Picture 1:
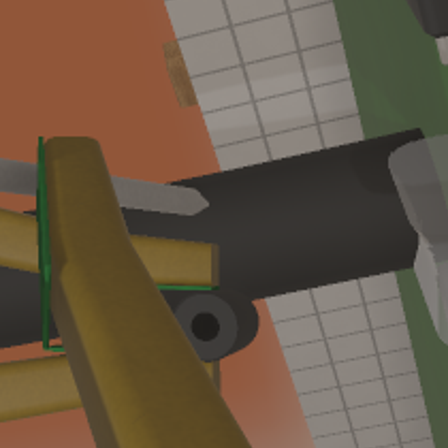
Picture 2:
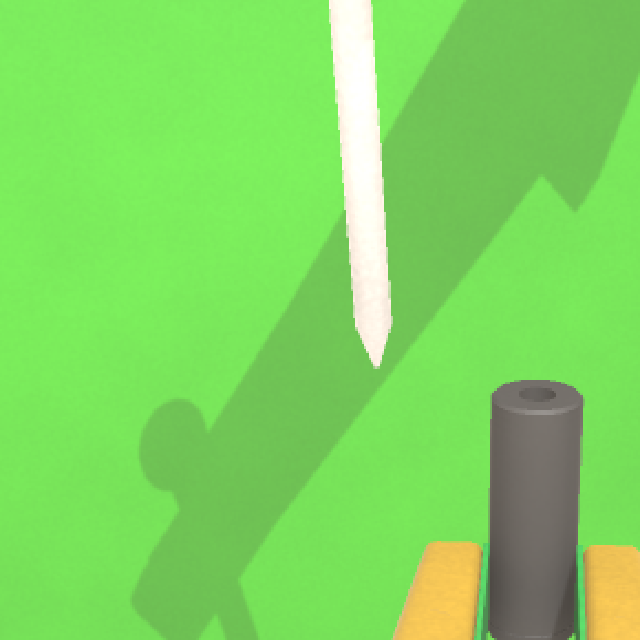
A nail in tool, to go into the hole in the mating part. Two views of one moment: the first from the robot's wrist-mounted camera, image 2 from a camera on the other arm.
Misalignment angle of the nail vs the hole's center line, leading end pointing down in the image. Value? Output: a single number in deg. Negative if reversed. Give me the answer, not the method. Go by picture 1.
1
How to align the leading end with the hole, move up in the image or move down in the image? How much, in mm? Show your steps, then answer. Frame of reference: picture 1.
Leading end at (207, 204), hole at (205, 326)
Gap along the axis ≈ 2.6 mm
Pushed straight in, it lands at (209, 205)
Its miss has a component of 121.7 px up in the image
Scale that way ≈ 6.63 px/mm
Offset = 121.7 / 6.63 = 18.4 mm
=> 18.4 mm down
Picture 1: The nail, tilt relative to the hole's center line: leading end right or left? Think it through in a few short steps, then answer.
Leading end at (207, 204)
50 mm back along its center line: (35, 179)
If it were straight, that would be at (153, 185)
The difference has a component of 121.4 px left
At about 7.99 px/mm, that's 121.4 / 7.99 = 15.2 mm
Its rear end leans asin(15.2 / 50) = 18° that way, so its leading end points right
=> right
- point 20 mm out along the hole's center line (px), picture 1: (186, 331)
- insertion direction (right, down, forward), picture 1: [0.28, 0.21, 0.94]
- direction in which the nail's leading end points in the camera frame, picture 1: [0.56, 0.20, 0.80]
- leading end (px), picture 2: (376, 366)
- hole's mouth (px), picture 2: (537, 394)
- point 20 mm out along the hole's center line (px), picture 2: (541, 224)
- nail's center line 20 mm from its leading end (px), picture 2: (365, 217)
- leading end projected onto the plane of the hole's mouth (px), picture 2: (376, 387)
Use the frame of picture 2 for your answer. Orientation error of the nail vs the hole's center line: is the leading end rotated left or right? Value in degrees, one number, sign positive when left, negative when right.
-2
